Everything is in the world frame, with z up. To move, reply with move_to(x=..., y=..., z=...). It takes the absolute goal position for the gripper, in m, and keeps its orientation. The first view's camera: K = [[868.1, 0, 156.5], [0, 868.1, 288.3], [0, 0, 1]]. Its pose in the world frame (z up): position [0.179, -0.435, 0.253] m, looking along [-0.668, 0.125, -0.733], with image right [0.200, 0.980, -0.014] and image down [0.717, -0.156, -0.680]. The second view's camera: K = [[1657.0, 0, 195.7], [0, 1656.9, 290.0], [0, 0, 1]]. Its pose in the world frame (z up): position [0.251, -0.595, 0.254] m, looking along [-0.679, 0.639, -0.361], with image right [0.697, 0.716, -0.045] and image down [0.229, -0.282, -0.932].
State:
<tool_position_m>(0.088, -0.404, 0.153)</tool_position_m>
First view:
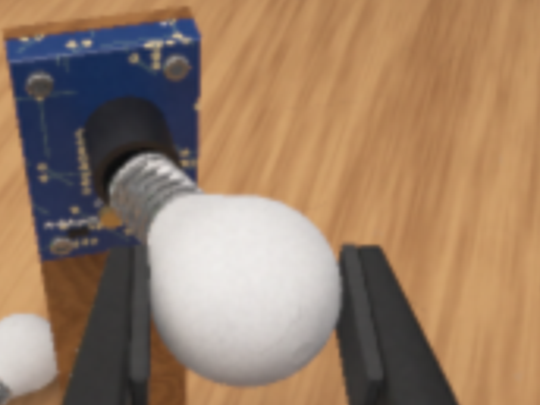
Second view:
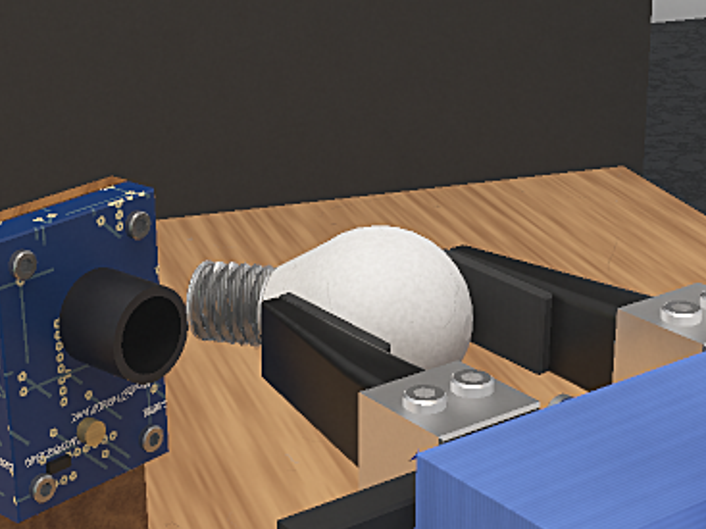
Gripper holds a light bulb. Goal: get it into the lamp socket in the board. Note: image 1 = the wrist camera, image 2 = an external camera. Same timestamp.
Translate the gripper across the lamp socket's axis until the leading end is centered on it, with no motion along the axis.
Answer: move_to(x=0.088, y=-0.402, z=0.142)

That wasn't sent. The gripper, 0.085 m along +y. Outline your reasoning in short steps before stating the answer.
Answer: Now at (0.088, -0.404, 0.153)
Move by (0.000, 0.085, 0.000)
x: 0.088 + 0.000 = 0.088
y: -0.404 + 0.085 = -0.319
z: 0.153 + 0.000 = 0.153
Answer: move_to(x=0.088, y=-0.319, z=0.153)
